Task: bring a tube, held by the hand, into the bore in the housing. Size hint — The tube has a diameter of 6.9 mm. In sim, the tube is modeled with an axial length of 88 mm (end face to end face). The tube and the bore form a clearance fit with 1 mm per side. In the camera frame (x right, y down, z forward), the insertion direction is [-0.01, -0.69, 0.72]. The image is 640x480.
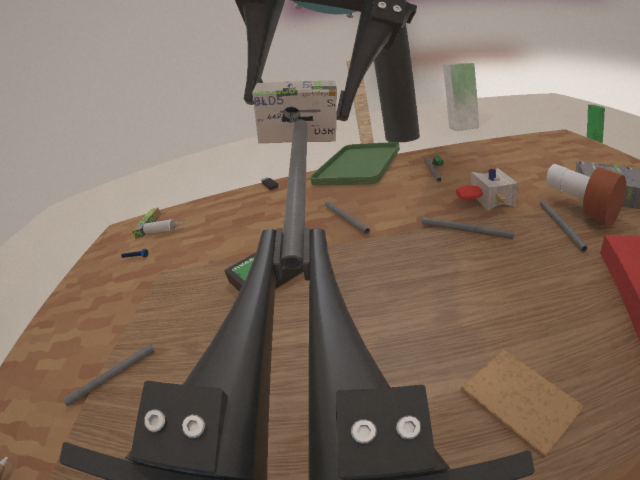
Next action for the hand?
Tilt the tube's back end 2° closer to the camera, pivoting on its tip. Move the tube 5.3 mm left and 4.4 mm closer to the camera. Then guide it straight in.
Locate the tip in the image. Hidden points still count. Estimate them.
(300, 125)
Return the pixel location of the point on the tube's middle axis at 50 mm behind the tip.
(296, 185)
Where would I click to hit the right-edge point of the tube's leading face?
(307, 126)
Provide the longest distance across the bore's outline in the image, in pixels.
18 px
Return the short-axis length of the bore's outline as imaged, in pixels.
16 px
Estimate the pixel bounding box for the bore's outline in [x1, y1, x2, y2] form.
[282, 106, 300, 122]
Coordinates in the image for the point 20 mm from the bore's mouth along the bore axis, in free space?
(288, 131)
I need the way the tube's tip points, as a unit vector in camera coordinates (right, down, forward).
[-0.02, -0.73, 0.69]
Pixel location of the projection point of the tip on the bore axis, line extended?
(291, 116)
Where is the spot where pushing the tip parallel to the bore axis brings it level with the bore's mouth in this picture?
(300, 123)
